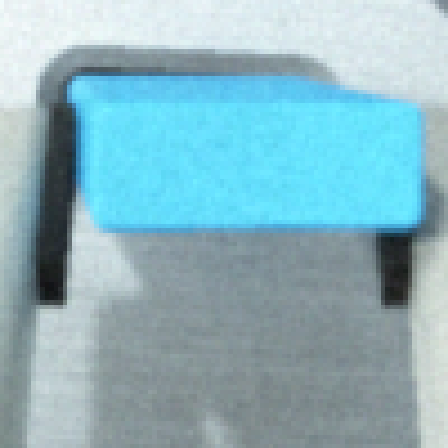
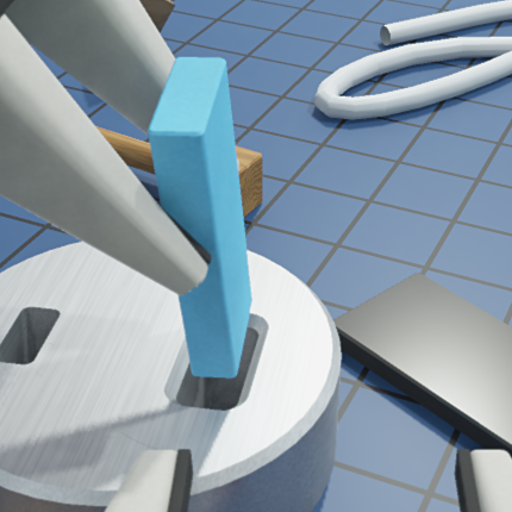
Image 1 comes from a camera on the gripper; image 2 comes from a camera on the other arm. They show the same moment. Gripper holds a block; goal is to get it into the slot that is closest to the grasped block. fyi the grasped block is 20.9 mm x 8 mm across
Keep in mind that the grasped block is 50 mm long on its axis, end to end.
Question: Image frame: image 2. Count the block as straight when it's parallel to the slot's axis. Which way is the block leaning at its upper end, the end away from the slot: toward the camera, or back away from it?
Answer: Toward the camera
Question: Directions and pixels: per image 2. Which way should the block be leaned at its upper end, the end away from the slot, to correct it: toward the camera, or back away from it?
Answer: Back away from it
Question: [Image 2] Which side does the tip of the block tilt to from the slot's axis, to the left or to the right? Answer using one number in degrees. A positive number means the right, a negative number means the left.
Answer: 4
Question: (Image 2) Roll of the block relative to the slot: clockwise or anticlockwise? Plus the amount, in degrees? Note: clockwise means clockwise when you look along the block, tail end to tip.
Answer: 3 deg anticlockwise
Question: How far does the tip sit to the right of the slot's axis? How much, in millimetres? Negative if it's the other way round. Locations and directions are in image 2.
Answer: 1.0
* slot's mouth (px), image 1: [189, 133]
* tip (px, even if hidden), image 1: [188, 122]
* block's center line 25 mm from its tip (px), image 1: [218, 140]
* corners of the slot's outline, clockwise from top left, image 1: [59, 64], [325, 78], [320, 203], [52, 189]
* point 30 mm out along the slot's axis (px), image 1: [182, 138]
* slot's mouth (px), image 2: [218, 356]
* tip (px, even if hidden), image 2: [223, 336]
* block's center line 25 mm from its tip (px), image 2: [207, 228]
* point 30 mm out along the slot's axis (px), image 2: [211, 218]
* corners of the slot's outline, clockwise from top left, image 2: [204, 314], [261, 320], [234, 404], [172, 396]
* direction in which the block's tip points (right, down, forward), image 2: [0.03, 0.70, 0.71]
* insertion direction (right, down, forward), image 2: [-0.03, 0.77, 0.64]
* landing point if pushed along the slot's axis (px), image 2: [224, 357]
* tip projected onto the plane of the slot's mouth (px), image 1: [189, 122]
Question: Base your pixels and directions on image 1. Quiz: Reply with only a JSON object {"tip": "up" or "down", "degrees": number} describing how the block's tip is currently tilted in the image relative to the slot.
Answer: {"tip": "up", "degrees": 3}
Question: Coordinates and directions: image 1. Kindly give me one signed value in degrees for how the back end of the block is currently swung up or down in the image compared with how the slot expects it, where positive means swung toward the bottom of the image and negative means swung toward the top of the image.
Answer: +3°
